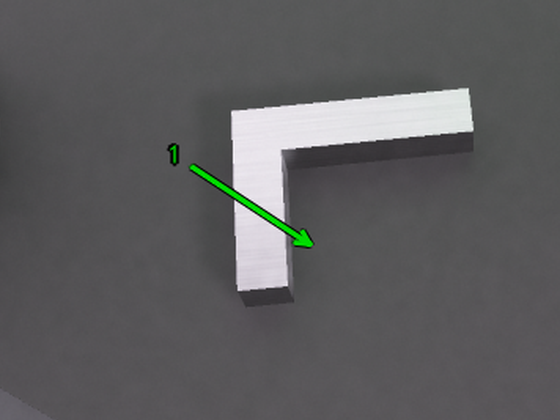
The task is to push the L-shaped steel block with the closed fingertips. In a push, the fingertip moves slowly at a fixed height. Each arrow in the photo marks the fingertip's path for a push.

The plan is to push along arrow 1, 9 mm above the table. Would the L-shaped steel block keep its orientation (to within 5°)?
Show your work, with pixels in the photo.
The push goes from [192, 167] to [309, 244].
In the photo, it goes mostly right.
The center of mass is at [320, 166].
The push's line passes below the center of mass.
Pushing right, below the center of mass, turns it counterclockwise.
Answer: No
